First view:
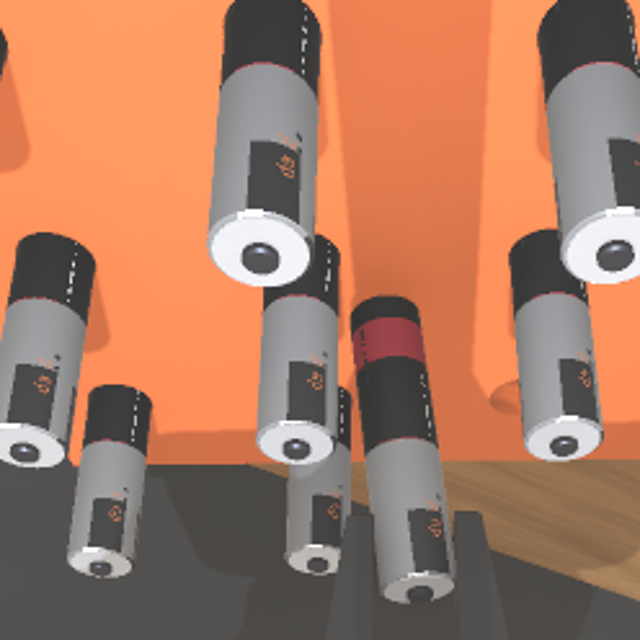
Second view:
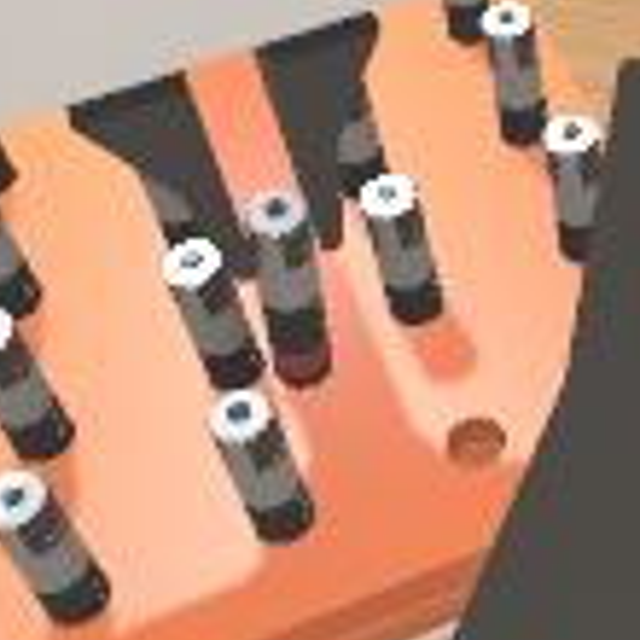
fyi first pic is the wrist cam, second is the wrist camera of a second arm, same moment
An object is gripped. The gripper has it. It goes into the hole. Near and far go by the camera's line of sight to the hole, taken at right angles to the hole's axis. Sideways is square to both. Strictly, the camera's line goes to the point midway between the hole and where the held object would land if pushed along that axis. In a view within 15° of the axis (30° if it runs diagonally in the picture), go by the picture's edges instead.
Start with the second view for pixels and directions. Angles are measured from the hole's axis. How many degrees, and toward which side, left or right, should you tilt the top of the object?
6 degrees, left
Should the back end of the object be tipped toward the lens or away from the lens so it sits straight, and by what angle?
Away from the lens, 3°
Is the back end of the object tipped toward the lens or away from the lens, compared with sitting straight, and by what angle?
Toward the lens, 3°
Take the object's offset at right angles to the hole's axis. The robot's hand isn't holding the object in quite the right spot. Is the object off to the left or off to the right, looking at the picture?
It's off to the left.
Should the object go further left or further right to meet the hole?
right
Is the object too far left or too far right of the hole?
left
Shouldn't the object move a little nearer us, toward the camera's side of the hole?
Yes
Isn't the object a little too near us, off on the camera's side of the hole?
No
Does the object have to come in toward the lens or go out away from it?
in
